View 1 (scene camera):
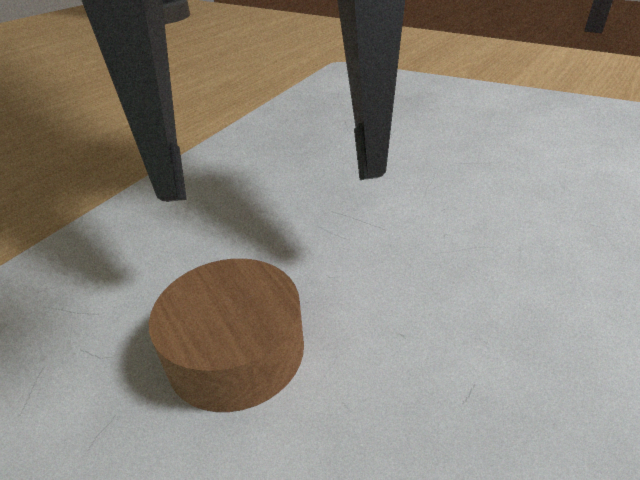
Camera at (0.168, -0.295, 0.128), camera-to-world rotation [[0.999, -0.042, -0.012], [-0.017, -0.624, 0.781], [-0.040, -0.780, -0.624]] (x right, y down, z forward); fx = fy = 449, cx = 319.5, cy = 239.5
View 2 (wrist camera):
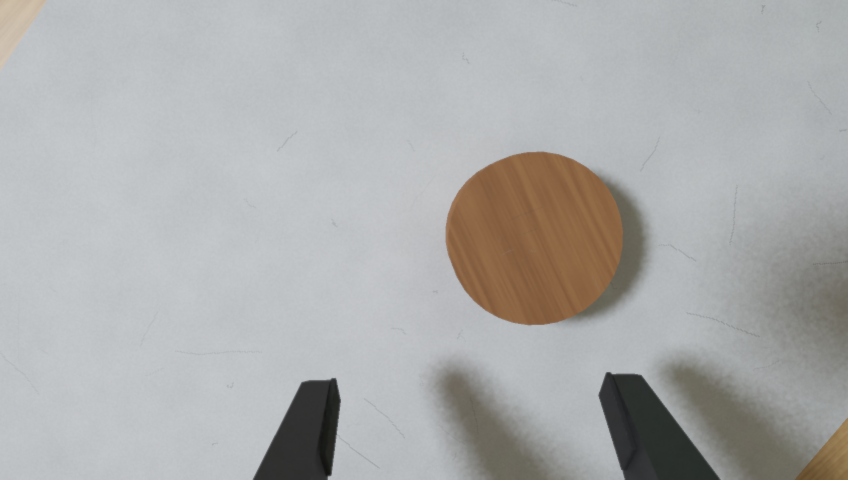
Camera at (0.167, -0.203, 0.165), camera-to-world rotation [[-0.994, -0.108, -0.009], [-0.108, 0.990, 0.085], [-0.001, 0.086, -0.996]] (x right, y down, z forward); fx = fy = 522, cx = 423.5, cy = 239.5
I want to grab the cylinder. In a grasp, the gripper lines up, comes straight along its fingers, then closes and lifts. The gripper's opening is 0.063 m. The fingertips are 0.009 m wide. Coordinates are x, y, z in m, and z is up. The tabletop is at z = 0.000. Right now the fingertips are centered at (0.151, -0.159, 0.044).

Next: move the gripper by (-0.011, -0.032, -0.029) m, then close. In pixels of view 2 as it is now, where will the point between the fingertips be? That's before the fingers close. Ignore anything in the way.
(512, 248)

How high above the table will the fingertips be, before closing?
0.015 m

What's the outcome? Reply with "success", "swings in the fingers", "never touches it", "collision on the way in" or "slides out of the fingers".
success

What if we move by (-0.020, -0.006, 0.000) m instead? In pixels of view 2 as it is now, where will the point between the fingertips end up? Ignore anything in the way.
(555, 369)

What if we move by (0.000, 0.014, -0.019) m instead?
(458, 410)
